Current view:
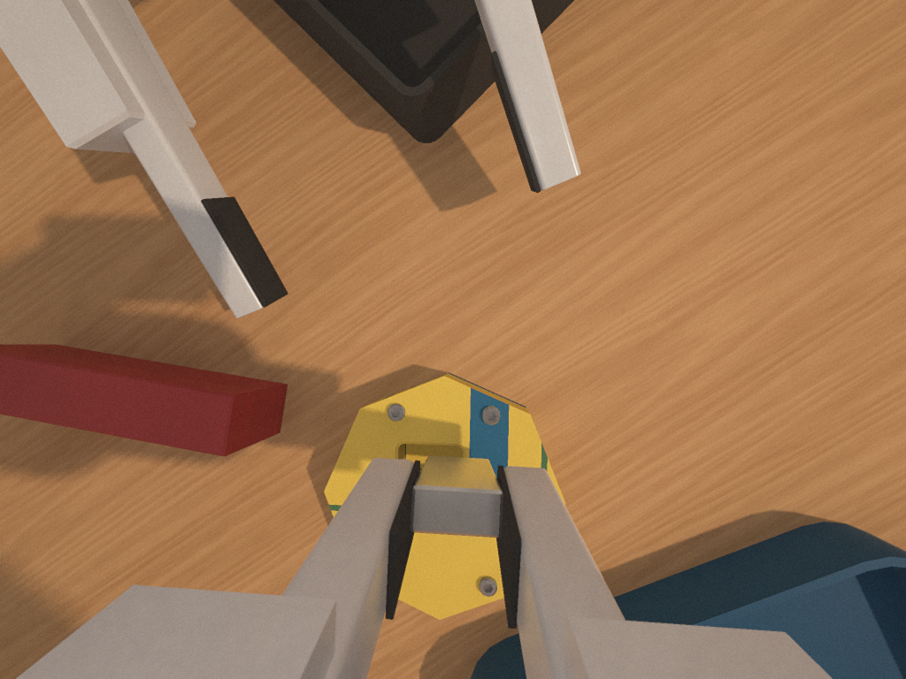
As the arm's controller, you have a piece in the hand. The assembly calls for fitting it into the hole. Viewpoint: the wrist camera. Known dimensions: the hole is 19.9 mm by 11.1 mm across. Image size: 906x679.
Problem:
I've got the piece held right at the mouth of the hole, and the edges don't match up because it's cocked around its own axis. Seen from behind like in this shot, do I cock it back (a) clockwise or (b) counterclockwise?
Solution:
b
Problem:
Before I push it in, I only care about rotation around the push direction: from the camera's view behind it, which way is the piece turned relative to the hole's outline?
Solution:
Clockwise
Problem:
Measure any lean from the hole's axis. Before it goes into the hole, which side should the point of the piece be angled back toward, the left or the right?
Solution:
It should be angled back toward the right.
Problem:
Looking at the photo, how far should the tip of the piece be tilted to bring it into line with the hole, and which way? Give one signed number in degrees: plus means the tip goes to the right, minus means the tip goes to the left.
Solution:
2°
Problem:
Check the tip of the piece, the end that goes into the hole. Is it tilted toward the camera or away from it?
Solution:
Away from it
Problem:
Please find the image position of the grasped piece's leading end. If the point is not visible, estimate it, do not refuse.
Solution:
[457, 472]
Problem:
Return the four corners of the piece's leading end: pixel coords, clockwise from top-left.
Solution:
[429, 457], [487, 460], [486, 488], [427, 485]
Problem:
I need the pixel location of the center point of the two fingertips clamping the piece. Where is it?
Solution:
[457, 492]
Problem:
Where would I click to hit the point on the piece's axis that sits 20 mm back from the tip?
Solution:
[457, 490]
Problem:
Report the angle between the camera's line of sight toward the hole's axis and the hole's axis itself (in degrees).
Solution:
18
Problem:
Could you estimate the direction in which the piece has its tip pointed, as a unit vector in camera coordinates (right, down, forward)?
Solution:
[0.02, 0.12, 0.99]
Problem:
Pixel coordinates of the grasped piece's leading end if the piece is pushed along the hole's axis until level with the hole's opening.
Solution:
[459, 465]
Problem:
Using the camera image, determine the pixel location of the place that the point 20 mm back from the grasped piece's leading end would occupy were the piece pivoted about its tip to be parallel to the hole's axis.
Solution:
[451, 499]
